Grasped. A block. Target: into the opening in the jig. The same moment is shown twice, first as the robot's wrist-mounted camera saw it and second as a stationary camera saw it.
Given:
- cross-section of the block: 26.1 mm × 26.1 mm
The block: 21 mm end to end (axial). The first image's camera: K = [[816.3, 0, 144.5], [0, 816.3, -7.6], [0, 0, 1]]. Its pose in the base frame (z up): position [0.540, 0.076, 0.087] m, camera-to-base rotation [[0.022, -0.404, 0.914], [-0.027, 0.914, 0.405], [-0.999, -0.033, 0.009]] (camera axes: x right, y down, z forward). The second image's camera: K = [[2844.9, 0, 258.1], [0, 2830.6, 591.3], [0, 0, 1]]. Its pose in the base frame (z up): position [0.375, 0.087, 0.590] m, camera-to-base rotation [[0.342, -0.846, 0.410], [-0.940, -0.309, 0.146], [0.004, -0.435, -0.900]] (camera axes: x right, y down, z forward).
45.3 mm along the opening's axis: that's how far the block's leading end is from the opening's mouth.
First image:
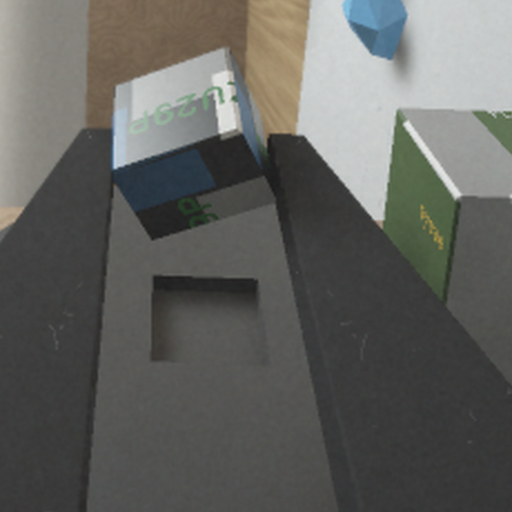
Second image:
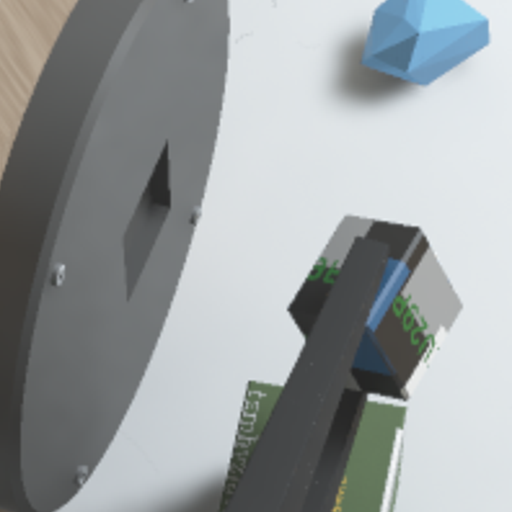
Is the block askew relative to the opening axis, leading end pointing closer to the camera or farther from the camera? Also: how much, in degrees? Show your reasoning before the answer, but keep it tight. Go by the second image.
If it were straight, the block would be seen about 81° from end-on
It's seen about 55° from end-on
Its tail end leans 81 - 55 = 26° closer to the camera, so its leading end points farther from the camera
Answer: farther, 26°

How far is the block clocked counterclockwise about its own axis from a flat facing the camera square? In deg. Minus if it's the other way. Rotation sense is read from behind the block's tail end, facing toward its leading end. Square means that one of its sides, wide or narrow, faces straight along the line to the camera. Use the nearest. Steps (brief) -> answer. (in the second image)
Across its leading end, its midline runs from (309, 344) to (362, 256)
Square to the camera, that would run from (324, 356) to (347, 243)
So it's rolled about 33° clockwise
Answer: -33

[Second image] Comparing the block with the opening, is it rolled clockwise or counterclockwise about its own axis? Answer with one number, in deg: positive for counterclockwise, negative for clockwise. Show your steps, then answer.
Across its leading end, its midline runs from (309, 344) to (362, 256)
Matched to the opening, that would run from (309, 344) to (363, 256)
So it's rolled about 0°
Answer: 0

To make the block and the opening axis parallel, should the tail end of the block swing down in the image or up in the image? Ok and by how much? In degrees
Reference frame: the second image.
down, 5°

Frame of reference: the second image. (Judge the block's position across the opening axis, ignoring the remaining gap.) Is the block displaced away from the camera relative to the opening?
No

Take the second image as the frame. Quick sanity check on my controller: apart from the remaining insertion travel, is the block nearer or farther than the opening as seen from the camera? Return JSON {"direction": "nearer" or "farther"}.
{"direction": "nearer"}

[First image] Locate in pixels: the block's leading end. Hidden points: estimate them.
(209, 175)

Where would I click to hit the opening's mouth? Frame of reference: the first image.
(207, 317)

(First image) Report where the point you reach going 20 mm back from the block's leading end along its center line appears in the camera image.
(172, 108)

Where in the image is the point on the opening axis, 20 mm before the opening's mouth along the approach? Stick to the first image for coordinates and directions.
(212, 251)

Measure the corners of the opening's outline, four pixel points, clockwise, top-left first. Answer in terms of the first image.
(152, 275), (258, 278), (270, 366), (150, 361)

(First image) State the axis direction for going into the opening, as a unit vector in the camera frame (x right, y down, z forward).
[-0.03, 0.91, 0.40]

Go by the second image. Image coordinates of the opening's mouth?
(147, 222)

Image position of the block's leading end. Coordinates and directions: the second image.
(336, 299)

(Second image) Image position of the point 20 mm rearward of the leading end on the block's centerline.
(413, 315)

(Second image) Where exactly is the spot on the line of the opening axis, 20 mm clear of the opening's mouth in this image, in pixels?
(234, 249)

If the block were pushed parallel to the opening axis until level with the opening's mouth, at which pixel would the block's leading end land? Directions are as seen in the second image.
(136, 238)

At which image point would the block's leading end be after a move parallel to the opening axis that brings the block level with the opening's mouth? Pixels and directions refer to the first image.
(198, 337)
